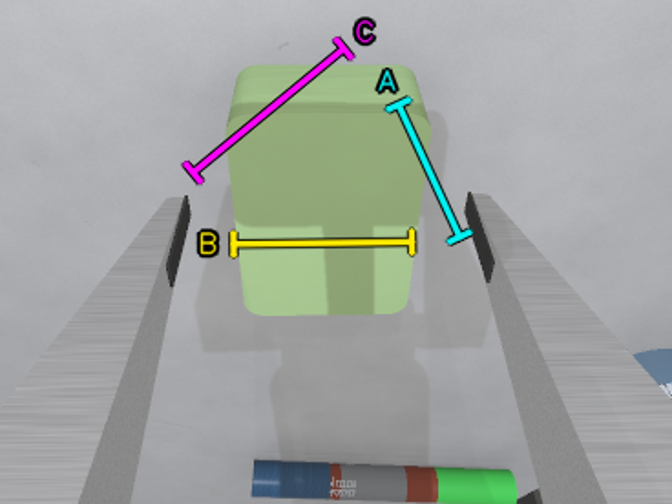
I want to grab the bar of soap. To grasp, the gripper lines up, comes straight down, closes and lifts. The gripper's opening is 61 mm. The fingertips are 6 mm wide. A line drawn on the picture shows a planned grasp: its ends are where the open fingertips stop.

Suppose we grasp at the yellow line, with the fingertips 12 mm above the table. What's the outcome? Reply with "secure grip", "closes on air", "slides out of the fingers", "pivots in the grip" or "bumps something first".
secure grip
